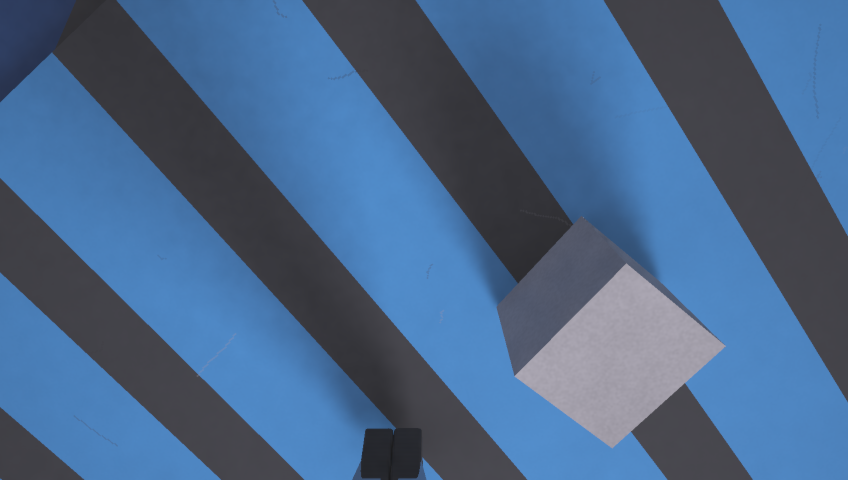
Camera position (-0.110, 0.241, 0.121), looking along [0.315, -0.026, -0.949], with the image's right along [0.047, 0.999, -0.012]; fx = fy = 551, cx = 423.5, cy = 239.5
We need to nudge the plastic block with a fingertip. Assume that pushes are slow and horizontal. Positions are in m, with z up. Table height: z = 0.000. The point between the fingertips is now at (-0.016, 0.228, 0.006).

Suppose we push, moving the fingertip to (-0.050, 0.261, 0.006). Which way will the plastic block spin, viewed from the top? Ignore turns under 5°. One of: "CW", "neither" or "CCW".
CW
